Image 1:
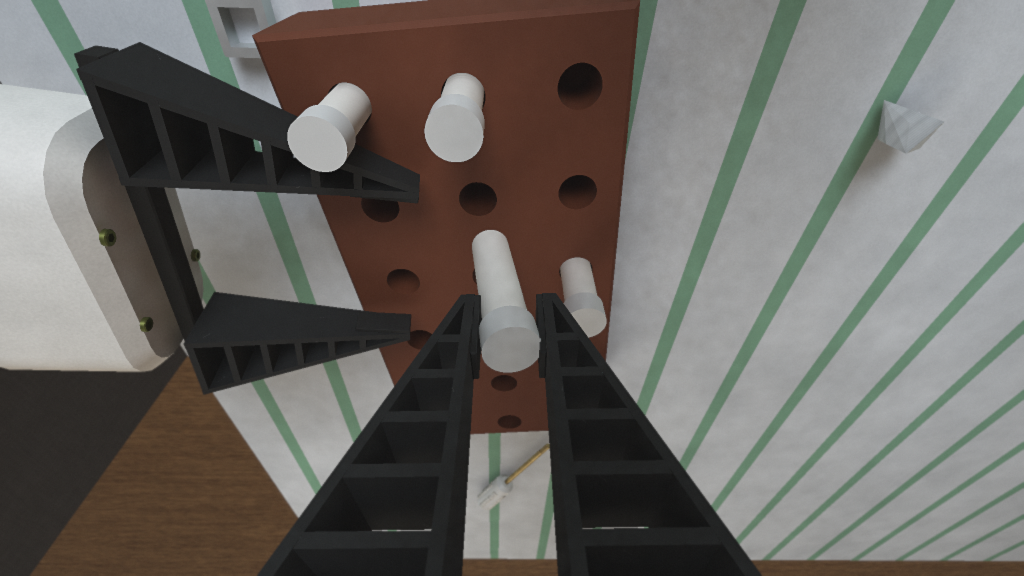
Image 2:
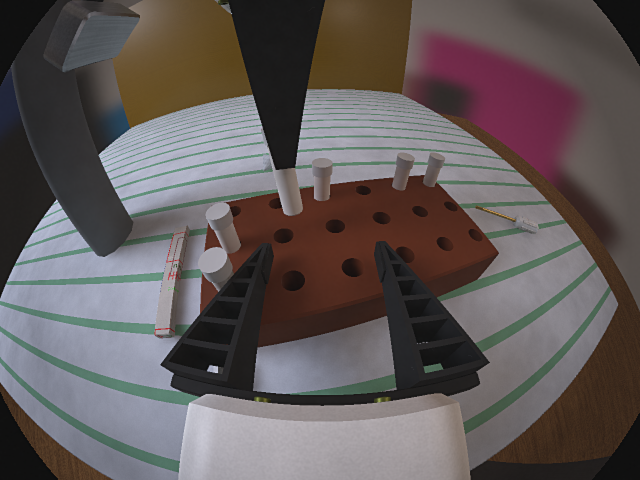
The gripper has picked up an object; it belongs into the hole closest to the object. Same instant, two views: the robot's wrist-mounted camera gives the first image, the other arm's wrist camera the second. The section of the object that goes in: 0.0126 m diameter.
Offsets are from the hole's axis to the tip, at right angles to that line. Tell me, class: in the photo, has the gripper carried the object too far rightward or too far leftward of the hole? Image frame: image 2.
It has carried it too far rightward.
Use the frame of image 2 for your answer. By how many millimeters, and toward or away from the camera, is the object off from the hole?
4.4 mm away from the camera.
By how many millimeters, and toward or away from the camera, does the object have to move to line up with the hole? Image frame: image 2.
4.4 mm toward the camera.
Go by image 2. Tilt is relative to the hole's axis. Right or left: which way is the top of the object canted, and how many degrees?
Left, 6 degrees
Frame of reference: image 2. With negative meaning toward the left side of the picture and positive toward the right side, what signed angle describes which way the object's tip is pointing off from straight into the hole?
+6°
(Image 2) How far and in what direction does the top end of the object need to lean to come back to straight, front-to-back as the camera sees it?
8° toward the camera
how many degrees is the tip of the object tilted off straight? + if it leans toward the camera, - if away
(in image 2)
+8°
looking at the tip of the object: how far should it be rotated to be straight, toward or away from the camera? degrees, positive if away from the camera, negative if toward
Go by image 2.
+8°
